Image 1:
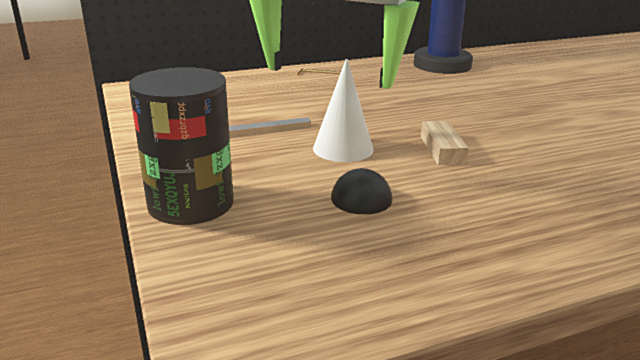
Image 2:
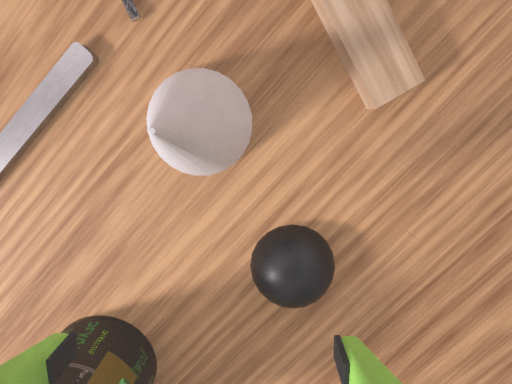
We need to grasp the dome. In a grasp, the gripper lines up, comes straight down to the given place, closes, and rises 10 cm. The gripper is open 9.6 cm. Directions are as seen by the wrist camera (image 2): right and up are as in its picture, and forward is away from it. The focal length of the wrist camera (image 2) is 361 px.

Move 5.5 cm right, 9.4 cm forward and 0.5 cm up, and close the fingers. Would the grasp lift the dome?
Yes

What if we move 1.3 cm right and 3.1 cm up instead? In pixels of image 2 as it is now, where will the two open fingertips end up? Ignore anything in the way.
[112, 260] and [369, 262]
